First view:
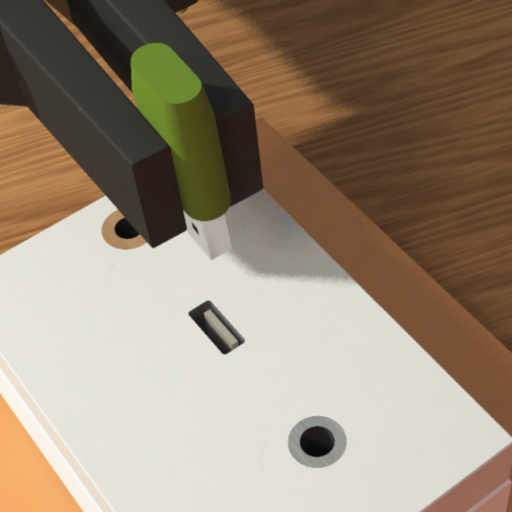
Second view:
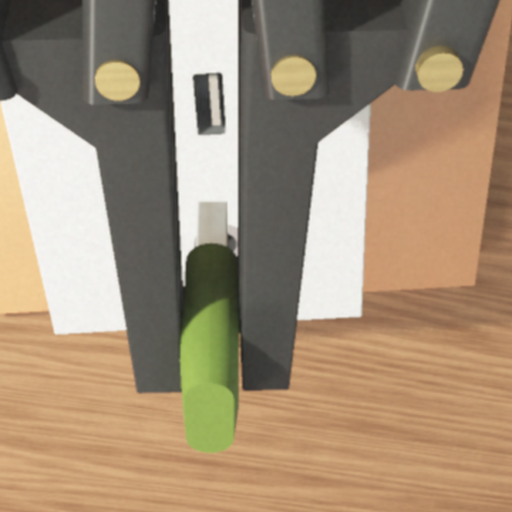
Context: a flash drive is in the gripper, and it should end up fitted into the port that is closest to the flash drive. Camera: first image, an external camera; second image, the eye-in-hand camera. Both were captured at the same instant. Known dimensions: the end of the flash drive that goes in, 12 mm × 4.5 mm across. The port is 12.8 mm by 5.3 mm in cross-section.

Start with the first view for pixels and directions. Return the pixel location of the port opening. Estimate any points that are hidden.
[216, 326]
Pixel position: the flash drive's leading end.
[203, 232]
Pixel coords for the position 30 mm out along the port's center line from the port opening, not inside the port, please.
[197, 228]
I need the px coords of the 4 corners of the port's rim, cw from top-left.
[186, 312], [209, 299], [246, 341], [224, 355]
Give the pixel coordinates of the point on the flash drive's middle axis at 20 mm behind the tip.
[185, 154]
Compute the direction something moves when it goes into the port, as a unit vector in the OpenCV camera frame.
[0.04, 0.61, 0.79]
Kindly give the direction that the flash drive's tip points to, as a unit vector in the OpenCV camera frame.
[0.07, 0.59, 0.80]
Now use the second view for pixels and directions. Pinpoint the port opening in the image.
[209, 104]
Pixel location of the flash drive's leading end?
[213, 230]
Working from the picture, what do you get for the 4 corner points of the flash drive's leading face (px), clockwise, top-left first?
[197, 200], [227, 199], [228, 259], [199, 260]
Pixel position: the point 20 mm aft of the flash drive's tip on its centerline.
[211, 322]
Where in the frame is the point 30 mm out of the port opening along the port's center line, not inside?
[212, 214]
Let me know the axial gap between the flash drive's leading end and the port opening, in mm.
31 mm
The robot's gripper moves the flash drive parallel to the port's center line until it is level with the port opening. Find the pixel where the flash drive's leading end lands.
[210, 115]
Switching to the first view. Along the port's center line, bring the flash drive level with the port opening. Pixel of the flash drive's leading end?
[222, 334]
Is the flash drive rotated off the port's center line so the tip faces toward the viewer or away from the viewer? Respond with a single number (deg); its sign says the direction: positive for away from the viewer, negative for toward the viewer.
0.8
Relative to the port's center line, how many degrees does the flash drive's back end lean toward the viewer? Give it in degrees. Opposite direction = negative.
0.8
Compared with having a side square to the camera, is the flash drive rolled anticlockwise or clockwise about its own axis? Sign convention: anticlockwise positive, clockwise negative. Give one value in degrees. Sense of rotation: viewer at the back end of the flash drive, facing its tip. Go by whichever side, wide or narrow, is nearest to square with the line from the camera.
21.1
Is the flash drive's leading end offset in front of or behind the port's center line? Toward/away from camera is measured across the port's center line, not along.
in front
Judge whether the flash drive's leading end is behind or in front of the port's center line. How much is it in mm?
in front, 2 mm
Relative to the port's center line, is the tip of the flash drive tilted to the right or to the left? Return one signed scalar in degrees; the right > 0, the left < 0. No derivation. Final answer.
1.7
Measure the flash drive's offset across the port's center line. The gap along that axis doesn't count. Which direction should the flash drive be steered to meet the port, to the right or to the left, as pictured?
It should be steered to the left.
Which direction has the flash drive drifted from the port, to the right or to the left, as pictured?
It has drifted to the right.
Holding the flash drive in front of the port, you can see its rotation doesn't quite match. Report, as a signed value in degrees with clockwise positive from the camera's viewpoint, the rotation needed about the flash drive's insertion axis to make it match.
-2.8 degrees
